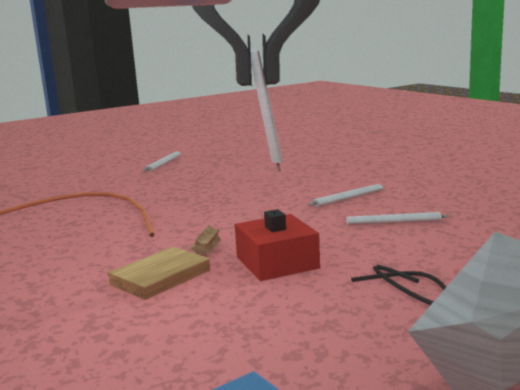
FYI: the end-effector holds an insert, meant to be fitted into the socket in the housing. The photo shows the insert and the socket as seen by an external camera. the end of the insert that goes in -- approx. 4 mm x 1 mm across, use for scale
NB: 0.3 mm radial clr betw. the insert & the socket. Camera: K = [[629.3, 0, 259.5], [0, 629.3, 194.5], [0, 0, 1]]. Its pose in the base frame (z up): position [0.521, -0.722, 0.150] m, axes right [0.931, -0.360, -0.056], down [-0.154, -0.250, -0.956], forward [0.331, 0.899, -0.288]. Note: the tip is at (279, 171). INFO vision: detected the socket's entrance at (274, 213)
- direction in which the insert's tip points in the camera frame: [0.21, 0.92, 0.34]
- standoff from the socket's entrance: 27.1 mm
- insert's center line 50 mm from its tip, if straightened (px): (275, 92)
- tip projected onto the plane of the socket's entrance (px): (281, 211)

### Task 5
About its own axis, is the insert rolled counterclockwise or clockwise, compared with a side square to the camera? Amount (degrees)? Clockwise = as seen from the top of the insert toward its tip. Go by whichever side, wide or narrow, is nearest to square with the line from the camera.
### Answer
Unclear from this view: probably between 24° clockwise and 51° counterclockwise. A closer look or another angle would help.

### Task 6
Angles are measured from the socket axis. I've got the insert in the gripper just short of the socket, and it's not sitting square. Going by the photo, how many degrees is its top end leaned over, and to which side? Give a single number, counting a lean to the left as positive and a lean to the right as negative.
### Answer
9°

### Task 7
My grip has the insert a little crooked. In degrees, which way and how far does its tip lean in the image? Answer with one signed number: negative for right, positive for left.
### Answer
-9°

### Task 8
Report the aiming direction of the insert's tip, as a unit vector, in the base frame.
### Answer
[0.17, 0.00, -0.99]

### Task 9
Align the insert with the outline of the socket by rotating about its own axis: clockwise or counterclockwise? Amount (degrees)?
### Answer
Can't tell exactly from this view: probably between 36° clockwise and 39° counterclockwise. I'd look again from closer, or from another side.

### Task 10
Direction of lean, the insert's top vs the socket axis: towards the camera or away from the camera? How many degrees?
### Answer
towards, 4°

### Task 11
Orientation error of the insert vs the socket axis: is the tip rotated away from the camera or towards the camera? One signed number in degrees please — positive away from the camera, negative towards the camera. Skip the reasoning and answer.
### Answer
4

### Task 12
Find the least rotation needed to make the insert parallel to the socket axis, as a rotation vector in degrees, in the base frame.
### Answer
[0, 10, 0]

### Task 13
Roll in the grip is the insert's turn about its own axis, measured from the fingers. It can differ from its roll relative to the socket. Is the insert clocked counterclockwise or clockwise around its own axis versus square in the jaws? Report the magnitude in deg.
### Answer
Unclear from this view: probably between 0° and 75° counterclockwise. I'd look again from closer, or from another side.
